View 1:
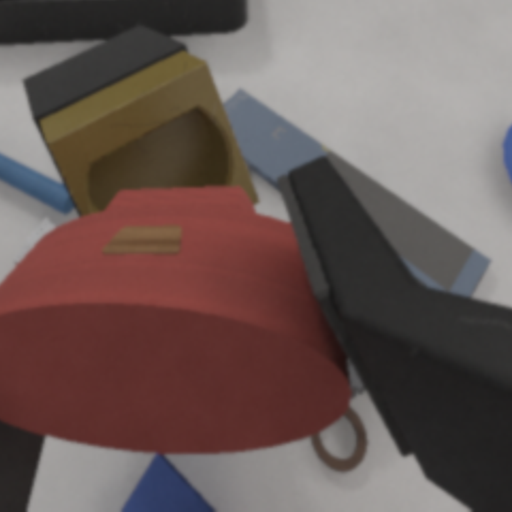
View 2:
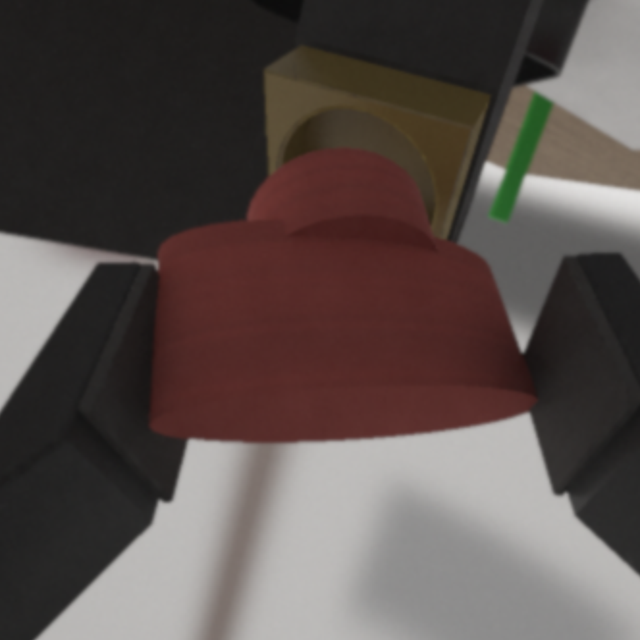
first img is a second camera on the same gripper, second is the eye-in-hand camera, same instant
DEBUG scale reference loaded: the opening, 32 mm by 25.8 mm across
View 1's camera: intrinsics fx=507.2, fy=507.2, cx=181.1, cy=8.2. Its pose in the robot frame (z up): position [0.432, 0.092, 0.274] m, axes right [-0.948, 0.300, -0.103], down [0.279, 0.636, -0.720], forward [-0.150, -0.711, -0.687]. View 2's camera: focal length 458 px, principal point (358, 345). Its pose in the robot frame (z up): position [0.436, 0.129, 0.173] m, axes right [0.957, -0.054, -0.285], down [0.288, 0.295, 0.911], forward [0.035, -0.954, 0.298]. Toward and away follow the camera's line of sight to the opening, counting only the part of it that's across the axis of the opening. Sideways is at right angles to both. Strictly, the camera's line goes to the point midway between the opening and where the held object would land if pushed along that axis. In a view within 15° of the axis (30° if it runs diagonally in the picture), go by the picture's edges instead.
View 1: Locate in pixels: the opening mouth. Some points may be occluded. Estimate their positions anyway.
(163, 175)
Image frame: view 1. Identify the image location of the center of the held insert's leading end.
(186, 227)
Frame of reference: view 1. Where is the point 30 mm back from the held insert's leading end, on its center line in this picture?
(137, 345)
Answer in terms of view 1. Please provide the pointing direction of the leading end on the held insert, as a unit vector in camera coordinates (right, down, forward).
[0.22, -0.11, 0.97]
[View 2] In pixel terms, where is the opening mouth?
(353, 197)
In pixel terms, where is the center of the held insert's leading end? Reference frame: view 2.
(335, 217)
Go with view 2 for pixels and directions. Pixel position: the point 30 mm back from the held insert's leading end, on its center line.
(365, 379)
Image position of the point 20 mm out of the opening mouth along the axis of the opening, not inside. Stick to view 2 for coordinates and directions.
(309, 256)
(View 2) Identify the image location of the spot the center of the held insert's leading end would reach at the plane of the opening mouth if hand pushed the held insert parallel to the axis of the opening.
(364, 179)
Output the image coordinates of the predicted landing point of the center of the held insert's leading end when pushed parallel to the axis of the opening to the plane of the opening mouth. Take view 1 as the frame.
(163, 196)
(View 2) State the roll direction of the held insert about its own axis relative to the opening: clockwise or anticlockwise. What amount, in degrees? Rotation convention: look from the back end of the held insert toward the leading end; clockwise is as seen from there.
Clockwise, 14°
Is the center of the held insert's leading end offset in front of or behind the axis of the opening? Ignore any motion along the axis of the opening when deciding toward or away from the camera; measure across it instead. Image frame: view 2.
In front
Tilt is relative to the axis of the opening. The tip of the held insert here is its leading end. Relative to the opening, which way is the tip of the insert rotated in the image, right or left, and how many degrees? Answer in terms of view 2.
Left, 33 degrees
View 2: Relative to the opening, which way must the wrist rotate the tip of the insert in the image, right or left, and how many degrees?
Right, 33 degrees
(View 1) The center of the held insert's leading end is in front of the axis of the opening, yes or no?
No
